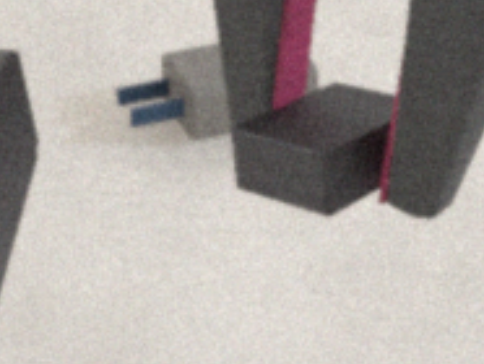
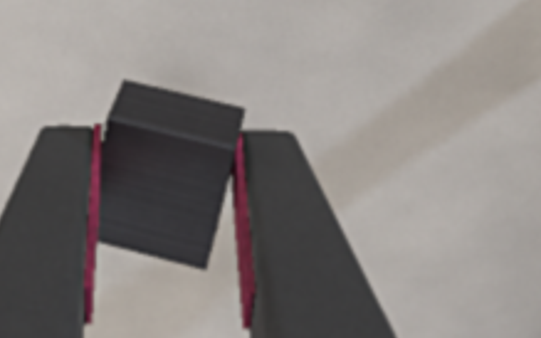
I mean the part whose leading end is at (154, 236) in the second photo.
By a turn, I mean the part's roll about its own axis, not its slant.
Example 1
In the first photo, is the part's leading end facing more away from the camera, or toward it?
Toward

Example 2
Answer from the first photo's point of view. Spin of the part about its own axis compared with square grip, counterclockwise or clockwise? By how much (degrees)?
Counterclockwise, 13°

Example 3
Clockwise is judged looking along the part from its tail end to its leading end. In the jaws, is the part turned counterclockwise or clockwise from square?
Clockwise

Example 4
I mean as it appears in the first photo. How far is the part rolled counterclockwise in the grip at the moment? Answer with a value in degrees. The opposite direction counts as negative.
13

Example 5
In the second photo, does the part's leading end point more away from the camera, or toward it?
Away
